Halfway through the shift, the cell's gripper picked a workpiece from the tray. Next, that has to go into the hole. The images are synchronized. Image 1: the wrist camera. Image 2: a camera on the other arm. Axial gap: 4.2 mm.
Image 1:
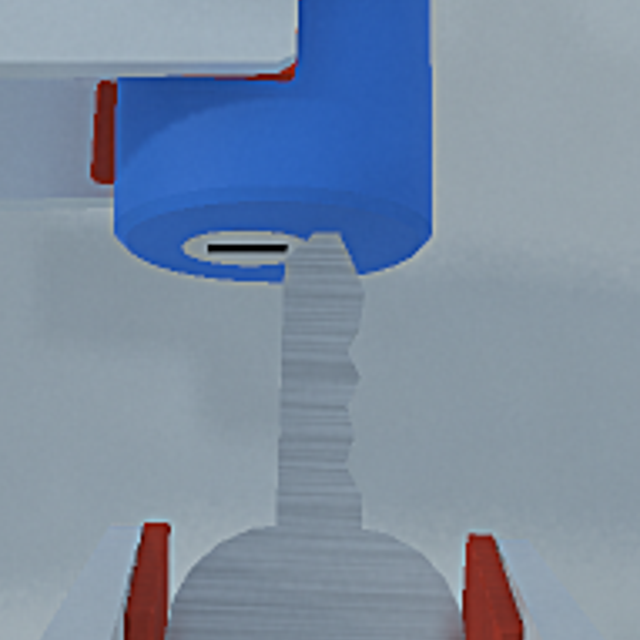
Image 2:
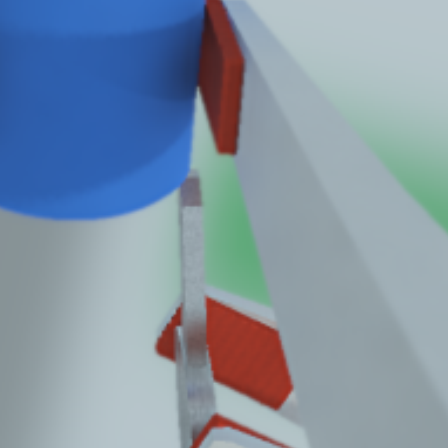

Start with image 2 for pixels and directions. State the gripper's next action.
Tilt the workpiece's tail end 6.1 degrees left, pivoting on its tip. Shift the workpiece 18.1 mm left and 9.2 mm closer to the camera. Then guide it straight in.
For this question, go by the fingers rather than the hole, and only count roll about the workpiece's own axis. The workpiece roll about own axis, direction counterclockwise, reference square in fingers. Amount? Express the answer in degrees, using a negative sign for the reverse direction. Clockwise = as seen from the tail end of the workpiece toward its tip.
0.0
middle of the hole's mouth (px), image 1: [247, 248]
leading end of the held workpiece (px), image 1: [326, 238]
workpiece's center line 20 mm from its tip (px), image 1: [320, 440]
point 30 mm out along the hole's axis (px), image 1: [244, 530]
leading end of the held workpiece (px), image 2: [188, 173]
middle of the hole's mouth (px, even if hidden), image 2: [53, 167]
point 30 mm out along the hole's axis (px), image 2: [44, 359]
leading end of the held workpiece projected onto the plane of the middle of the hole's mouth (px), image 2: [191, 145]
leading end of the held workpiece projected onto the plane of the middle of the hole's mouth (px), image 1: [326, 195]
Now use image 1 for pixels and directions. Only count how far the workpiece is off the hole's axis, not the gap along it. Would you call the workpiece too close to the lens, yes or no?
Yes
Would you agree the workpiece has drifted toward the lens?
Yes
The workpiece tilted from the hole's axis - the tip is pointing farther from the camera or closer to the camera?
farther
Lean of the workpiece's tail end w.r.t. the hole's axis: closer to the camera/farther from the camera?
closer
